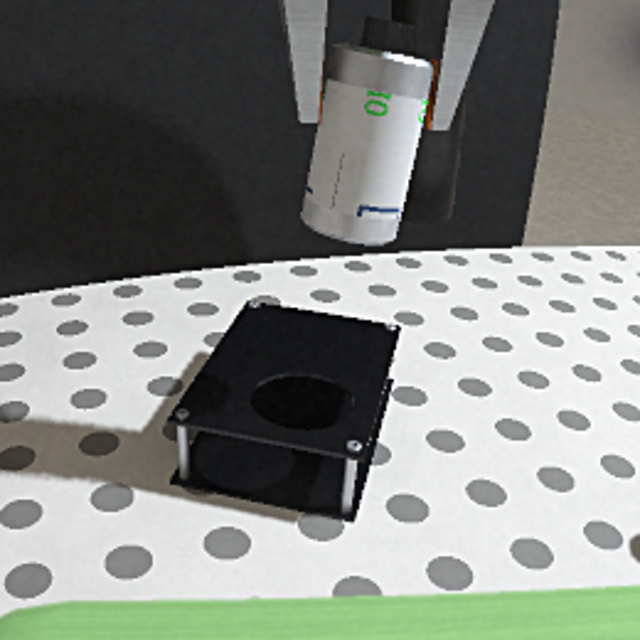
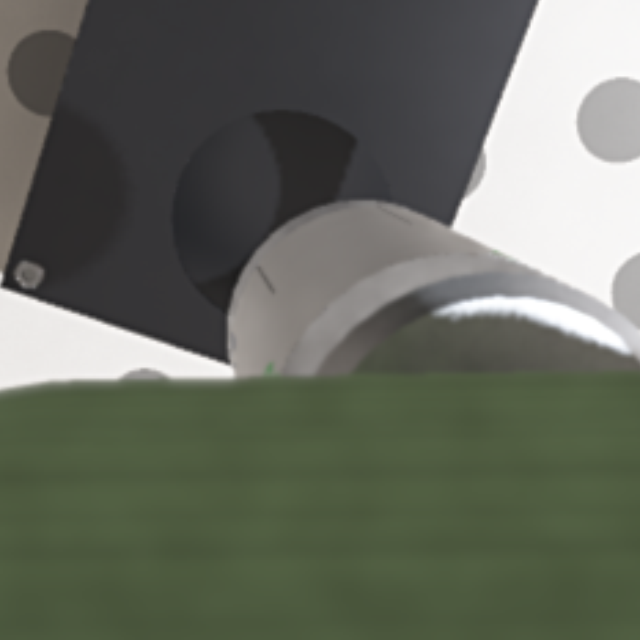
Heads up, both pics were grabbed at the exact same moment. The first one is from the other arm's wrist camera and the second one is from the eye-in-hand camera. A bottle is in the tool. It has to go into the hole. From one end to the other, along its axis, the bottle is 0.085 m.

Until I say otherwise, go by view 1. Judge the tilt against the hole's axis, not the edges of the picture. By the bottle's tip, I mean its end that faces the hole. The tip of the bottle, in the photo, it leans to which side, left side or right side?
left
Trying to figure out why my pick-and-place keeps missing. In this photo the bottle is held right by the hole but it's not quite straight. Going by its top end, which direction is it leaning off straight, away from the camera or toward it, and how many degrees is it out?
Away from the camera, 6.1°
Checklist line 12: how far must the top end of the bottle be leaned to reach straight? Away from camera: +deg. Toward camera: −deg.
-6.1°
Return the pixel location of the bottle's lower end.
(347, 230)
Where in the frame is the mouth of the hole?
(302, 399)
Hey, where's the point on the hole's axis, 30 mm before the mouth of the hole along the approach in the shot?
(306, 340)
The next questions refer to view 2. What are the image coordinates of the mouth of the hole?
(282, 221)
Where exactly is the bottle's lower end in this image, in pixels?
(356, 328)
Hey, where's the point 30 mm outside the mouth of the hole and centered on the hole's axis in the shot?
(276, 252)
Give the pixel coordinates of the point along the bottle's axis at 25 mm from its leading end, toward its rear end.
(390, 367)
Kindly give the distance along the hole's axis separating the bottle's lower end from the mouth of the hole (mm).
80.6 mm
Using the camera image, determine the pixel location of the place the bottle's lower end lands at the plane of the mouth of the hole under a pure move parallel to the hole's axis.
(347, 222)
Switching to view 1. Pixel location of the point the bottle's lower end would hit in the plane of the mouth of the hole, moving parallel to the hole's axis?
(332, 399)
